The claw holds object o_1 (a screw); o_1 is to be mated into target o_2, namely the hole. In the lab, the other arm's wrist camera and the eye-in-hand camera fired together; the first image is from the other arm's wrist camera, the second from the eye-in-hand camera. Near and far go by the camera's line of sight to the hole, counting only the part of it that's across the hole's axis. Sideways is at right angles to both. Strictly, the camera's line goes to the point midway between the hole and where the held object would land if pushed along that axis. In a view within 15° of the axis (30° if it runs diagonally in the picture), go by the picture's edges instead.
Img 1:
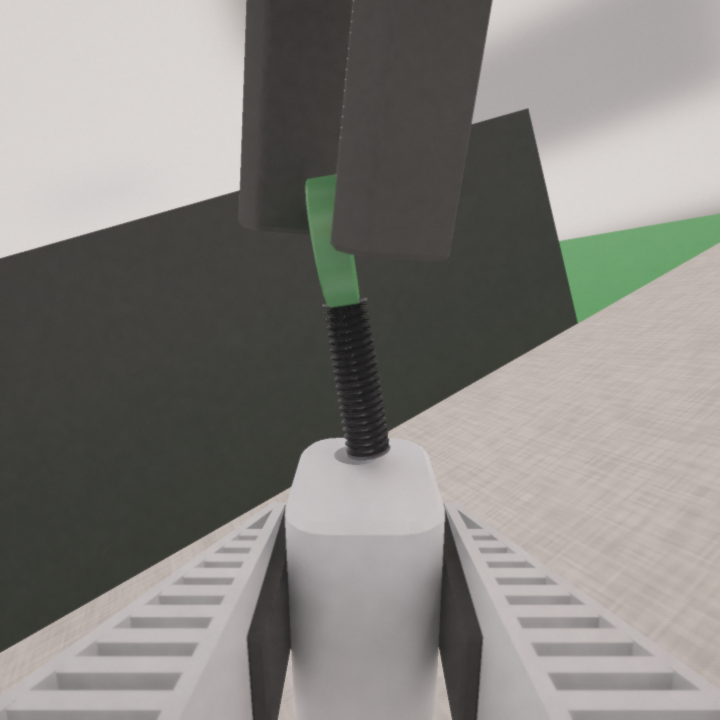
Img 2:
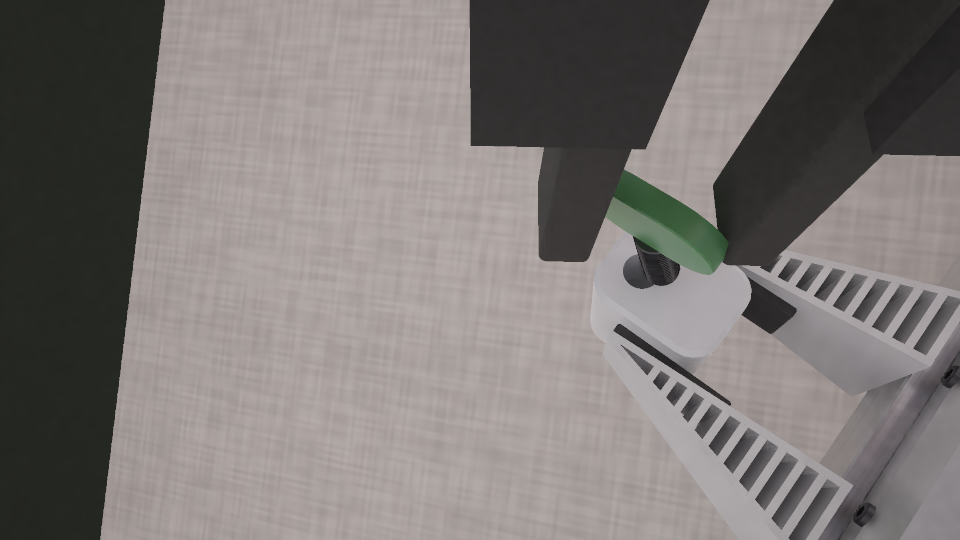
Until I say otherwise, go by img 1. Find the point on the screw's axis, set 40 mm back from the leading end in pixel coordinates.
[331, 220]
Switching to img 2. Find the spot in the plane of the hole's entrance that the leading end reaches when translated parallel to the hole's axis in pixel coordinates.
[660, 272]
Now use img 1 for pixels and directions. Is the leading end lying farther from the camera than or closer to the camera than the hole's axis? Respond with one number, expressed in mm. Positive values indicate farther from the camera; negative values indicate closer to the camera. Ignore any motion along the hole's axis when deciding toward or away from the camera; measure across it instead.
-3.5
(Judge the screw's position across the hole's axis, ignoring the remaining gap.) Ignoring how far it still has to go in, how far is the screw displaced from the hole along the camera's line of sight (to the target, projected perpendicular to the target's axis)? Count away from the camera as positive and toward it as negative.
-3.5 mm
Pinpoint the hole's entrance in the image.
[356, 454]
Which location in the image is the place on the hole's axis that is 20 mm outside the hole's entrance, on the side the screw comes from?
[355, 348]
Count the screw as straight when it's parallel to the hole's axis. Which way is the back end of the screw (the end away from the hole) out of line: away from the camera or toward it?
Away from the camera
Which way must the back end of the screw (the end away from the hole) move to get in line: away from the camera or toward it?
Toward it
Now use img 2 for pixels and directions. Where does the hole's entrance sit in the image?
[641, 271]
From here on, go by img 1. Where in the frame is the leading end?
[368, 452]
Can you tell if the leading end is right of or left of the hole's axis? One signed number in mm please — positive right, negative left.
2.3
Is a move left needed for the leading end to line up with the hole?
Yes
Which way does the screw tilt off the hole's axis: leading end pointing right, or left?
Right
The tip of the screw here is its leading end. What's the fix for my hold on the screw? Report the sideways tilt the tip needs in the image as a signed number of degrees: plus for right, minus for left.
-9°
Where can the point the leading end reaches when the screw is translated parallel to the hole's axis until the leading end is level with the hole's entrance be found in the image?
[368, 463]
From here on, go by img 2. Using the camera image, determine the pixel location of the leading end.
[661, 269]
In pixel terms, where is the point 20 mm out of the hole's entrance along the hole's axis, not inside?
[650, 239]
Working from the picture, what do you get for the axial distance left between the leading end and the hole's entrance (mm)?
2.1 mm
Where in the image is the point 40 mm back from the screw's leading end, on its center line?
[649, 210]
